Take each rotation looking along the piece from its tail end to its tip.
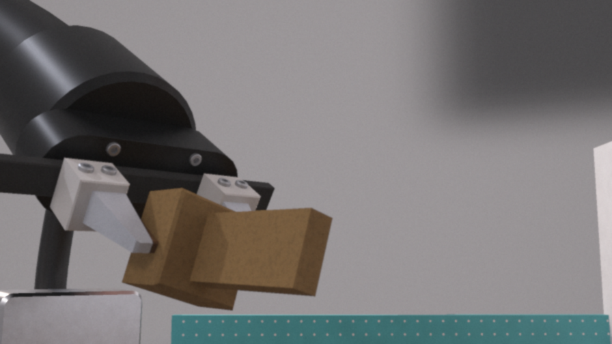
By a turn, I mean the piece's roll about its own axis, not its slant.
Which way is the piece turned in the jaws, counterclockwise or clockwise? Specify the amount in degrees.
counterclockwise, 16°

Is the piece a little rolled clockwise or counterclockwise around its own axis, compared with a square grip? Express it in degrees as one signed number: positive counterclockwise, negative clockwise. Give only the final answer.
16
